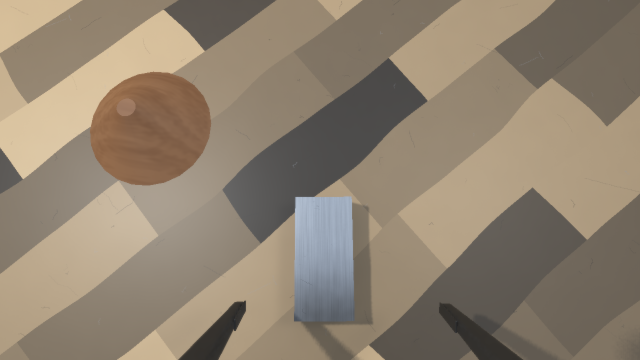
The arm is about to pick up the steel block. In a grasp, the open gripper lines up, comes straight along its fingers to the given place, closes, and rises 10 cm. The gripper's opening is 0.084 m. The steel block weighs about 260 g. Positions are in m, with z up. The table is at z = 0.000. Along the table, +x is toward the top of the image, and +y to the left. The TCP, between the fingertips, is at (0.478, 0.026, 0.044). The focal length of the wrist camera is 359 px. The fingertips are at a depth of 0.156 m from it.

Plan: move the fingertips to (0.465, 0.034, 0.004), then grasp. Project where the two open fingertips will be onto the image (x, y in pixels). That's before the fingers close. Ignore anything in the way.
(245, 320) and (401, 322)

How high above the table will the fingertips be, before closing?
0.004 m

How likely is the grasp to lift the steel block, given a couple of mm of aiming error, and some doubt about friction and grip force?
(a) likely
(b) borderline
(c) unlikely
b
